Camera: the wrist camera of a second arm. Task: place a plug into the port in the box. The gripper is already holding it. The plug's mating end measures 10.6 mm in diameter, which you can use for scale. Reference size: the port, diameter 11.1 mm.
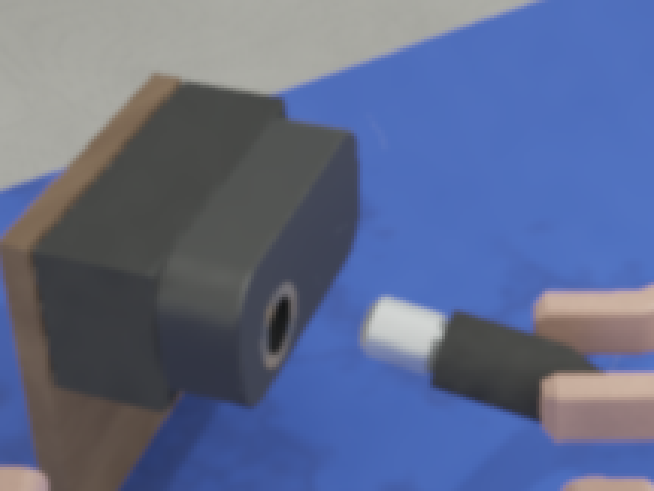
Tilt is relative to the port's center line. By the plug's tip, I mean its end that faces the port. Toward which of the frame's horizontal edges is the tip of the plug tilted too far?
Toward the top edge
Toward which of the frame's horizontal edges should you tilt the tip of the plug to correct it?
Toward the bottom edge
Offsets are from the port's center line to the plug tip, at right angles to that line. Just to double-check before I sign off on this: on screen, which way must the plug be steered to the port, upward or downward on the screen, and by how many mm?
Downward, 3.6 mm
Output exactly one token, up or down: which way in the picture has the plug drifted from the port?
up
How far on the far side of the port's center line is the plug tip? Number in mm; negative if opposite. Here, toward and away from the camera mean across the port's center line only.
-7.5
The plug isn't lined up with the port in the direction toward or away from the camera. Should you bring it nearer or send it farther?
Farther
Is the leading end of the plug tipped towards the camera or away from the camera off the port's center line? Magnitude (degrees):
towards, 5°
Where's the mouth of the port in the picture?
(279, 324)
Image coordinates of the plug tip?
(367, 323)
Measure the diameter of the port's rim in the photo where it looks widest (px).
62 px
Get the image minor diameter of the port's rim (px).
20 px
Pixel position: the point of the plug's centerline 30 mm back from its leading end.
(533, 377)
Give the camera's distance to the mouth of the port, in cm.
28.0 cm
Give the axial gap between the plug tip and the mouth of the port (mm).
18.3 mm
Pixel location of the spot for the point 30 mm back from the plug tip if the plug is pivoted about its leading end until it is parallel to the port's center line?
(536, 359)
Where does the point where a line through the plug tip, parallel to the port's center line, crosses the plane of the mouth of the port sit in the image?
(270, 302)
